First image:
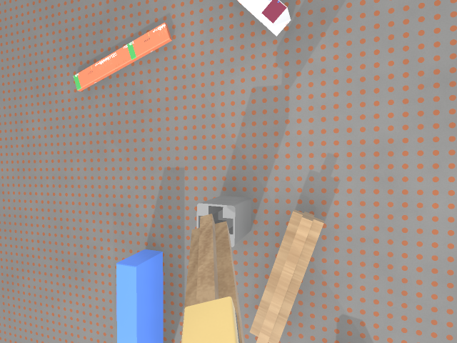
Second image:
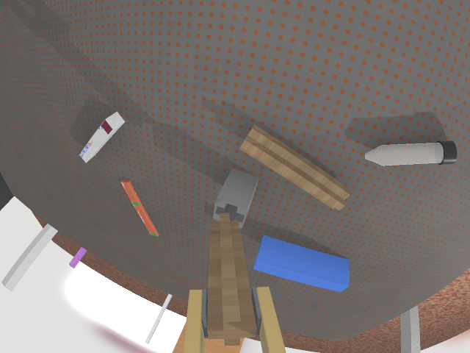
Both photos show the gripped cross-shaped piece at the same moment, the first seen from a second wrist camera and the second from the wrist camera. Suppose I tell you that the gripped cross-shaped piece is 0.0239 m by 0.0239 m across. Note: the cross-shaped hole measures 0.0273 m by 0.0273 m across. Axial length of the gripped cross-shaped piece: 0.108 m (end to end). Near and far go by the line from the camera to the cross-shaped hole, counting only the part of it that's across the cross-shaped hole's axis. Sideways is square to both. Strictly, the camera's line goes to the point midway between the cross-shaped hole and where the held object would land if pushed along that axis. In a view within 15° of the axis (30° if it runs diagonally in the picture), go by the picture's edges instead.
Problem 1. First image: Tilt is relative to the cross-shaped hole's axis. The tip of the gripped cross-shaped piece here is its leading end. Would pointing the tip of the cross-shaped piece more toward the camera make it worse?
No
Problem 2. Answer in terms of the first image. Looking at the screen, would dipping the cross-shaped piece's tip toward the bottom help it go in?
Yes
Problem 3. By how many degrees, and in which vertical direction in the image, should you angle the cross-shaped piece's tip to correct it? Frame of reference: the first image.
26° down
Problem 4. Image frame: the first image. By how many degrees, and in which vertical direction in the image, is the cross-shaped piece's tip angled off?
26° up
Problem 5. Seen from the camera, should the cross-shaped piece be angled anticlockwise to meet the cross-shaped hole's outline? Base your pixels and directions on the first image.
No
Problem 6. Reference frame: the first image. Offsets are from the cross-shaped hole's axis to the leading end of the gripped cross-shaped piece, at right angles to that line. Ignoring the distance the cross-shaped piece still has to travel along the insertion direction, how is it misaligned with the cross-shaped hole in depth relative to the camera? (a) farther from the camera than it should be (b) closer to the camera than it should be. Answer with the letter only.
b
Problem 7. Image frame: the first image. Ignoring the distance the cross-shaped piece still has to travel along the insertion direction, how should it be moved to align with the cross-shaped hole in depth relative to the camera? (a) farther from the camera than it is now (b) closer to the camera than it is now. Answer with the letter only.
a
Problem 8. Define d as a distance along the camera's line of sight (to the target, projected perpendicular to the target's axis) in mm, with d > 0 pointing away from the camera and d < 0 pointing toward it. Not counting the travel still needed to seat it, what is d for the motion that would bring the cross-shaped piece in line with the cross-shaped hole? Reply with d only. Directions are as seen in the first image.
2
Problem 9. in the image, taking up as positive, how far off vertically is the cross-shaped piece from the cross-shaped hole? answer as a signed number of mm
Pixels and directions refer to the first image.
-2 mm
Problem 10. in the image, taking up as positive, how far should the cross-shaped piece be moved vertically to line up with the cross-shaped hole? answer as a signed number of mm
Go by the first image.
+2 mm
